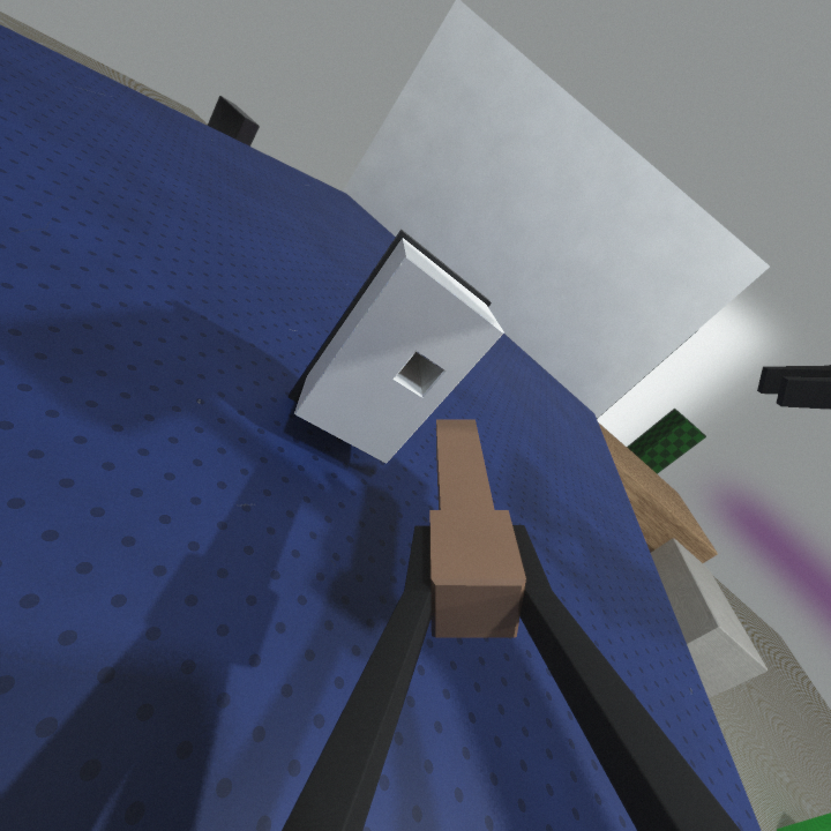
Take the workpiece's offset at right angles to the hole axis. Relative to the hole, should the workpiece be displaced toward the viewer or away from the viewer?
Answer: Toward the viewer
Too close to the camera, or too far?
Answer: Too far.
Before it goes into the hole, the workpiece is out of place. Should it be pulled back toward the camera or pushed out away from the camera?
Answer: Pulled back
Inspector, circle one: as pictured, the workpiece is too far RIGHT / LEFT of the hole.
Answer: Right
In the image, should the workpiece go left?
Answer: Yes
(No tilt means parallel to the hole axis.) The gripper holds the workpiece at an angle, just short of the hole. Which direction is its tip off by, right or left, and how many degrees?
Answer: Right, 4 degrees
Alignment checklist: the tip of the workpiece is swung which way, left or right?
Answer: right
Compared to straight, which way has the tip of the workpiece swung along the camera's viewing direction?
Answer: Away from the camera
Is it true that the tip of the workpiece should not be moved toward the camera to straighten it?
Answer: No
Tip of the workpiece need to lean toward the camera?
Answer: Yes
